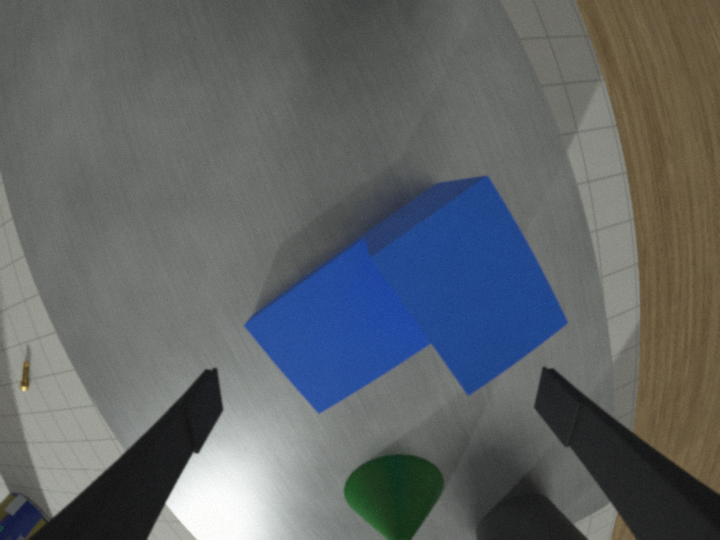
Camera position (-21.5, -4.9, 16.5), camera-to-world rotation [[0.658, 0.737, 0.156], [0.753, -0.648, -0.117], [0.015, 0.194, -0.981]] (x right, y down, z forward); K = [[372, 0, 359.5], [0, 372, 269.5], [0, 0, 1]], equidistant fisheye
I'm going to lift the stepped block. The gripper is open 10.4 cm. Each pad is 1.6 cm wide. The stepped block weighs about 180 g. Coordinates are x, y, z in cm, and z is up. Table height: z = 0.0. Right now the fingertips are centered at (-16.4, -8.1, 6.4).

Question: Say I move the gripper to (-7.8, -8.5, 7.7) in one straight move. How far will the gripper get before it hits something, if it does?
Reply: All the way

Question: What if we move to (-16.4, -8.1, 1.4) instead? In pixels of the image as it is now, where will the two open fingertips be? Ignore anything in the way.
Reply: (257, 333) and (489, 335)

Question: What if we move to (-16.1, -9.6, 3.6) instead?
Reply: (227, 380) and (483, 383)

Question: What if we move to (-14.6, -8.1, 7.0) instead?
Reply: (258, 437) and (565, 425)

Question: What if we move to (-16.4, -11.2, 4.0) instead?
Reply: (195, 399) and (451, 406)
